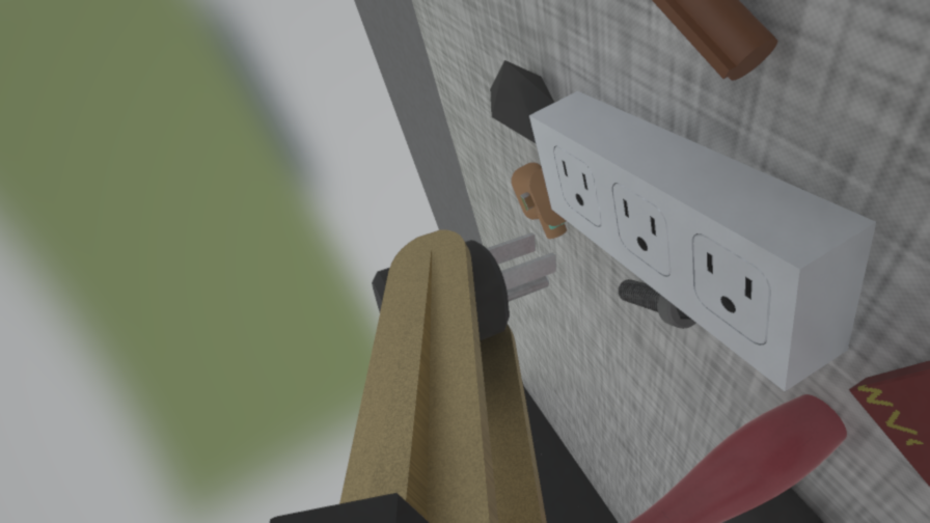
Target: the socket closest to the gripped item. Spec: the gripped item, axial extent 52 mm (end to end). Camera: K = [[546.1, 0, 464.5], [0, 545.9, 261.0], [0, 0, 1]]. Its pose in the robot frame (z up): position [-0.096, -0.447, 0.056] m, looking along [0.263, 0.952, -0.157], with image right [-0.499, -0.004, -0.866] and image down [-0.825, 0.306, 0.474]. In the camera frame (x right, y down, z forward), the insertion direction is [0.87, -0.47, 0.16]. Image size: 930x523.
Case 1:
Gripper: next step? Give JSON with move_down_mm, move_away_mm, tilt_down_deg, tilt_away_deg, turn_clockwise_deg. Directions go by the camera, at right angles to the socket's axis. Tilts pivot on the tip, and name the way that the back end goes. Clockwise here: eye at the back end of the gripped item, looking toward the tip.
{"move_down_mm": 5.1, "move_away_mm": -3.5, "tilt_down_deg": 9, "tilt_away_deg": 6, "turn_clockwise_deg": 0}
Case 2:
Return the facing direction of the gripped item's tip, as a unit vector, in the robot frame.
[-0.13, 0.13, -0.98]
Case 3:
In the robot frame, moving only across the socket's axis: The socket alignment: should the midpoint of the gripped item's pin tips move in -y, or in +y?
-y
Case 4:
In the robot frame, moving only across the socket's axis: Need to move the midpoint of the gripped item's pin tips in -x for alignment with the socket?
Yes
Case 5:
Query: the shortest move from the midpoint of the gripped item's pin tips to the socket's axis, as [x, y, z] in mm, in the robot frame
[-5.7, -2.6, 0.0]
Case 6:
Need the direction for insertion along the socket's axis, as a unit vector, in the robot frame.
[0.00, 0.00, -1.00]
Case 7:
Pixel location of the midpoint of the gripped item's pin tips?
(545, 264)
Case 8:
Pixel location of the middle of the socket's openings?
(640, 229)
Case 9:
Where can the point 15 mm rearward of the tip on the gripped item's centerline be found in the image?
(502, 280)
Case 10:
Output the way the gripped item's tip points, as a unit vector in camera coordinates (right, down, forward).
[0.92, -0.32, 0.25]
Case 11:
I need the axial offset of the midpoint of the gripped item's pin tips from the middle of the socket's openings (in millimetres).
31.2
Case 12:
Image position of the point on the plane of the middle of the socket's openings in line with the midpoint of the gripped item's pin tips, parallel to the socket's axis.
(627, 218)
